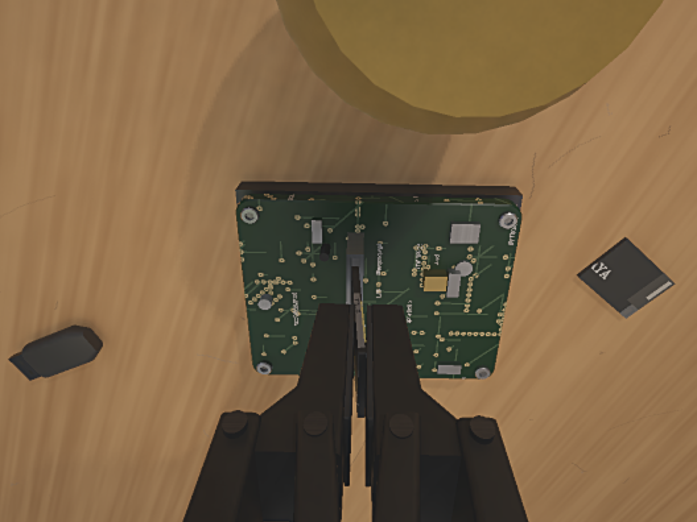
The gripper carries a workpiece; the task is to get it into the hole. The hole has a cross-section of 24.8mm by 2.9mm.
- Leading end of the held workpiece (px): (354, 295)
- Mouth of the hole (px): (354, 289)
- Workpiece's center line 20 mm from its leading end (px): (358, 347)
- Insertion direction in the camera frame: [0.01, -0.36, 0.93]
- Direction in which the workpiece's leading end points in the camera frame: [-0.07, -0.42, 0.90]
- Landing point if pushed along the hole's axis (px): (355, 284)
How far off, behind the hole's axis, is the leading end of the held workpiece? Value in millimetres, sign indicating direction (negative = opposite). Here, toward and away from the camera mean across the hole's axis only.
-2
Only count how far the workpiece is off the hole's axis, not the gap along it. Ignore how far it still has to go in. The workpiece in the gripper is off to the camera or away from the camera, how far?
To the camera, 2 mm.
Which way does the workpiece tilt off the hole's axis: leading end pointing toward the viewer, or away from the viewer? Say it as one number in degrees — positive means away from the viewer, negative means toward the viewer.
-3.6
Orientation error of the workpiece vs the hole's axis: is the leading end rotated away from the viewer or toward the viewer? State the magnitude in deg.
Toward, 3.6°
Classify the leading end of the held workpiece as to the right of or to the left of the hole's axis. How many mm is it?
0 mm
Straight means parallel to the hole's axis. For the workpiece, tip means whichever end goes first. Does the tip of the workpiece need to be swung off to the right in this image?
Yes.
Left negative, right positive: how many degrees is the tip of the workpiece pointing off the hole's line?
-4.9°
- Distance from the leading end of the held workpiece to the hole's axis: 2 mm
